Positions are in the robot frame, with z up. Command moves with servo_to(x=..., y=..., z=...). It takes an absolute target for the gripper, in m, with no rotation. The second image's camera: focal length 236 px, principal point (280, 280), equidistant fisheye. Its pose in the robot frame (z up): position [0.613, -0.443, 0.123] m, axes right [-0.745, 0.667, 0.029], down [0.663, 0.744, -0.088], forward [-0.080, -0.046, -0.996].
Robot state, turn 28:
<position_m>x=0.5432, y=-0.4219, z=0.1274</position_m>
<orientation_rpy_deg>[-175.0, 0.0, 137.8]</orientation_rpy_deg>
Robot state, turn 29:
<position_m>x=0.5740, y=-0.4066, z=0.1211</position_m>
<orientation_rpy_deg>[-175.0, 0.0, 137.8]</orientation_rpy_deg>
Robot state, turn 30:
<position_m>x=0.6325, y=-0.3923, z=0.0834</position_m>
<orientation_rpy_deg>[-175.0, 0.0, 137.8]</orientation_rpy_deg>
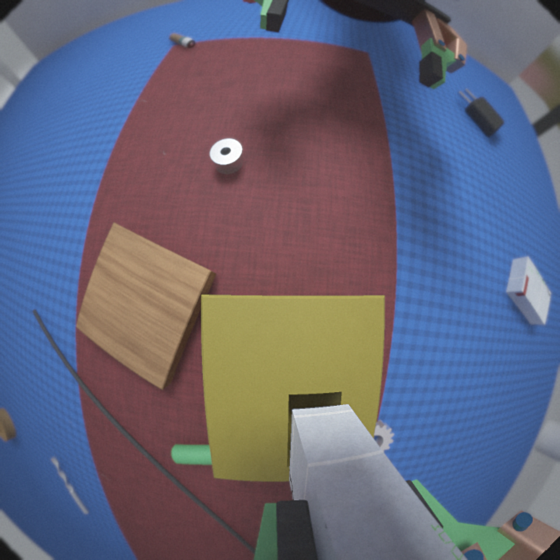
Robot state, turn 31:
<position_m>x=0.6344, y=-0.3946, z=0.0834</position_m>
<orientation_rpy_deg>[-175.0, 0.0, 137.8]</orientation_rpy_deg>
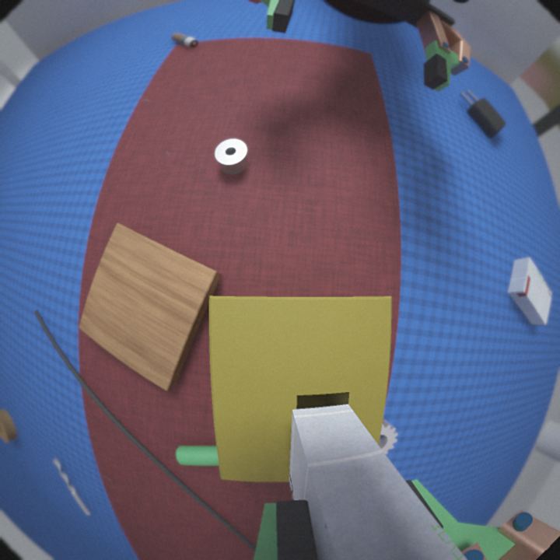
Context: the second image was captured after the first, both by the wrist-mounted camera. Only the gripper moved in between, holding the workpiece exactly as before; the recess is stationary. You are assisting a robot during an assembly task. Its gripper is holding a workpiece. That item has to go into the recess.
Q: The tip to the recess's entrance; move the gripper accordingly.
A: servo_to(x=0.6331, y=-0.3905, z=0.0718)

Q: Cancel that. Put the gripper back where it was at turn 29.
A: servo_to(x=0.5740, y=-0.4066, z=0.1211)

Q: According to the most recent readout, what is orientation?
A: [-175.0, 0.0, 137.8]

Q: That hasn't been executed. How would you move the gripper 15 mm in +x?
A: servo_to(x=0.6494, y=-0.3946, z=0.0834)
